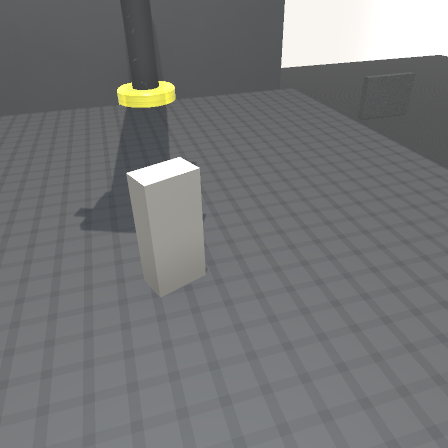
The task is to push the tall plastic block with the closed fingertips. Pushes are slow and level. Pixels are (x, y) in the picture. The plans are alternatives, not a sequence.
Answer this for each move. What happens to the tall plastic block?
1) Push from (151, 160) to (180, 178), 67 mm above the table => It starts to tip over.
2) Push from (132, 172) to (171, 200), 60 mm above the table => It starts to tip over.
